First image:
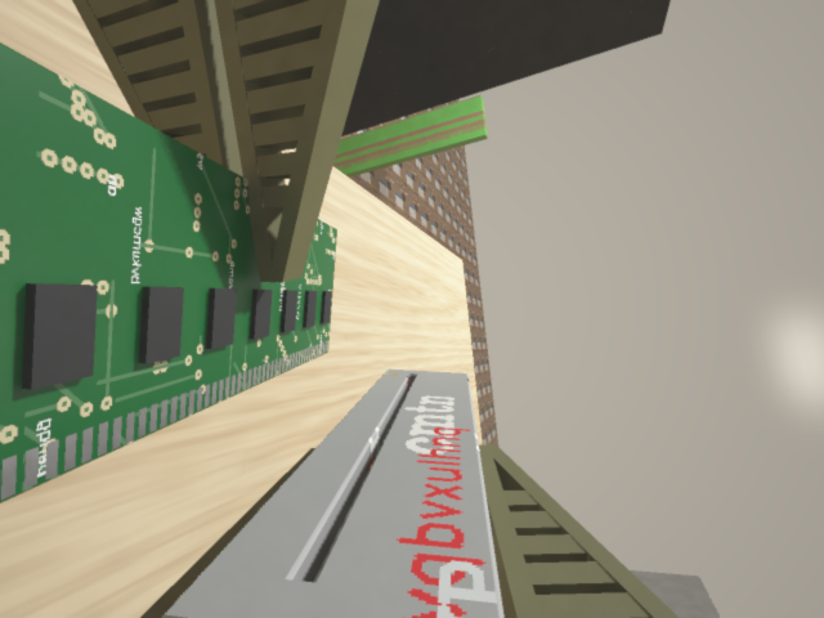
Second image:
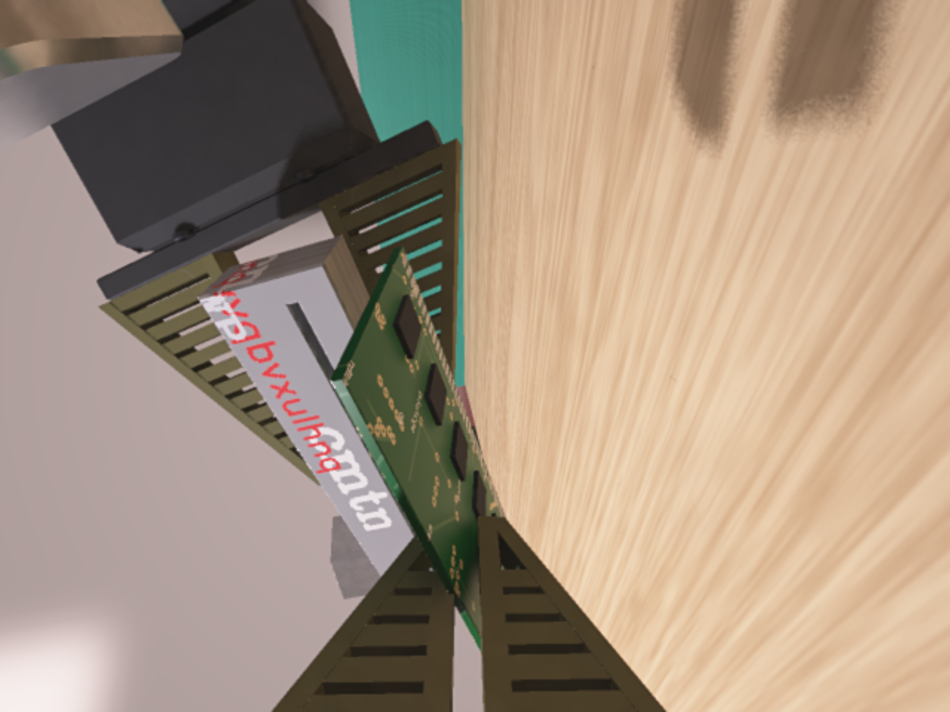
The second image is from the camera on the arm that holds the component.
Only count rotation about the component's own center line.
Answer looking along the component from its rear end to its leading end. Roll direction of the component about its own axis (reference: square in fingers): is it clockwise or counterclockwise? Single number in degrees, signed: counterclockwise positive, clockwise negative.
16
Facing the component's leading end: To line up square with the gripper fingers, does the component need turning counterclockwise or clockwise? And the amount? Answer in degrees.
16 degrees counterclockwise
